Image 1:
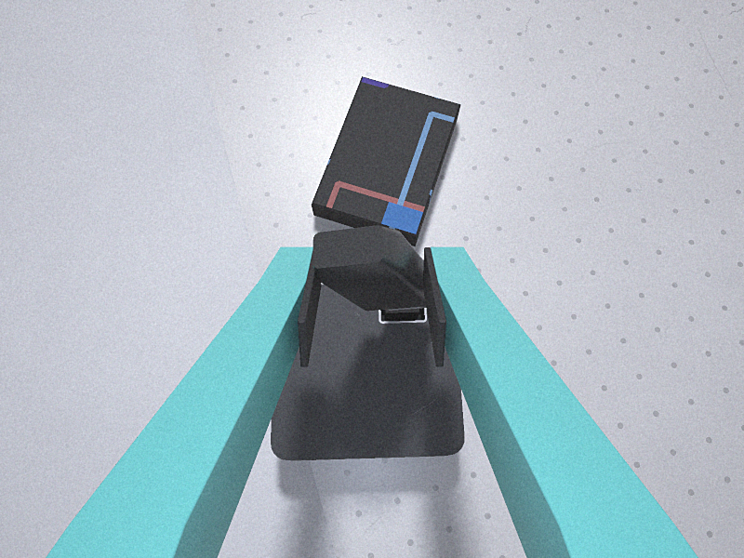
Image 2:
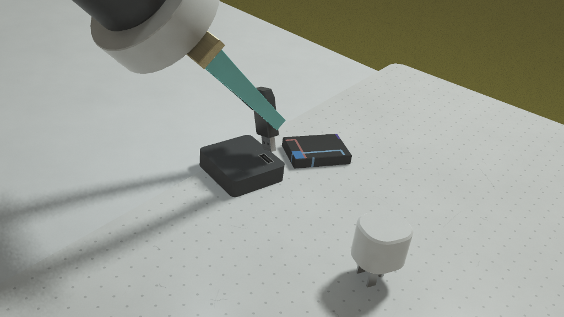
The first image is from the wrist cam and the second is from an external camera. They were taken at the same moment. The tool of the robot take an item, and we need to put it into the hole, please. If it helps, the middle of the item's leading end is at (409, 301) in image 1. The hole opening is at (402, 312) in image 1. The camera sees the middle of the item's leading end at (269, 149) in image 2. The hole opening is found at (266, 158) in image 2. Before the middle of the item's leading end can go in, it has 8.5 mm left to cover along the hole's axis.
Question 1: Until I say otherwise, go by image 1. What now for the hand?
Swing the item's upper end 18 deg right, pivoting on its tip. Move the item 2 mm left and 1 mm down in the image. Then slide it straight in.
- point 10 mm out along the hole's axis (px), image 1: (404, 303)
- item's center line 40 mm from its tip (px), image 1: (359, 257)
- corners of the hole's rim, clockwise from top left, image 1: (380, 305), (424, 303), (425, 320), (380, 321)
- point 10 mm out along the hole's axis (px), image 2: (267, 147)
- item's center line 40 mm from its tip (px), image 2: (263, 98)
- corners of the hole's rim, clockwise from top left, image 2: (258, 155), (264, 153), (273, 161), (268, 163)
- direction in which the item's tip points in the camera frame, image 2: [0.10, 0.94, 0.32]
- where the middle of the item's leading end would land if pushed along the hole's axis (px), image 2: (268, 159)
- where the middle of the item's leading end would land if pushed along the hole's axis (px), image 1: (408, 309)

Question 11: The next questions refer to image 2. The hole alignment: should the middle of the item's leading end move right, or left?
left

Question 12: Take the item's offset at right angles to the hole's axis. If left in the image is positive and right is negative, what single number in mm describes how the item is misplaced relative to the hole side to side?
-2 mm

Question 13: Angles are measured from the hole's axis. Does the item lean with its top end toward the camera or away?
away

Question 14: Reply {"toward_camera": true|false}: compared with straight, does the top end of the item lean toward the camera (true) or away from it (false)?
{"toward_camera": false}
